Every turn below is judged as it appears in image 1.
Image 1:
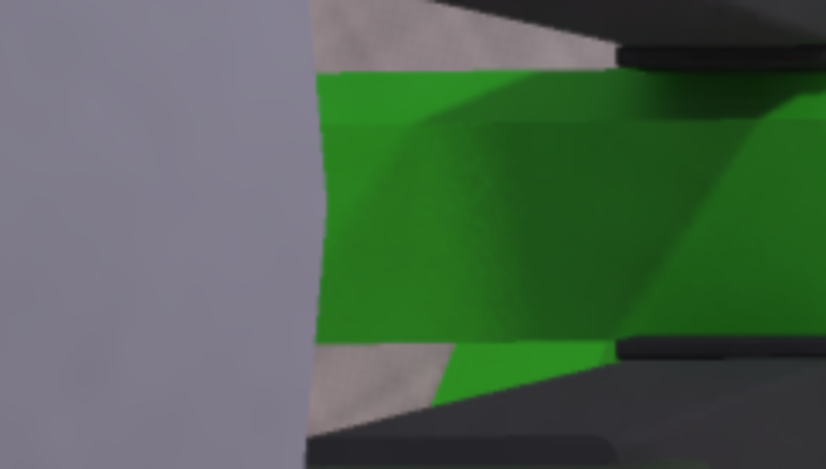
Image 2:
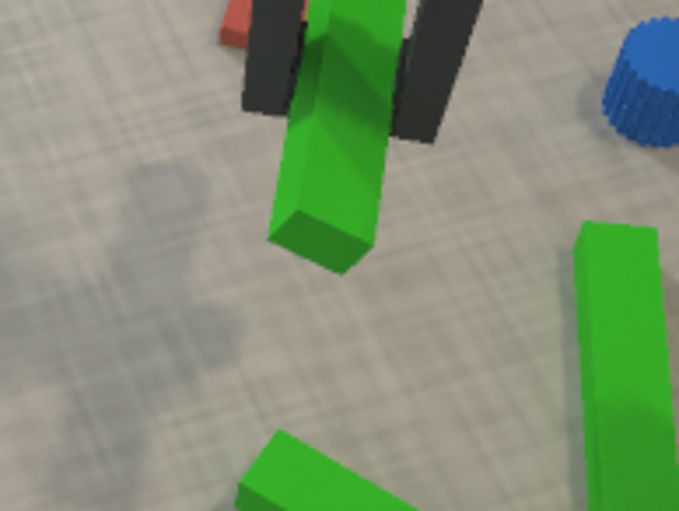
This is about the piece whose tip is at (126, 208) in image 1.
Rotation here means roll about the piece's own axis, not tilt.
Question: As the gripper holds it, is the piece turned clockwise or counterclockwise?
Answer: counterclockwise
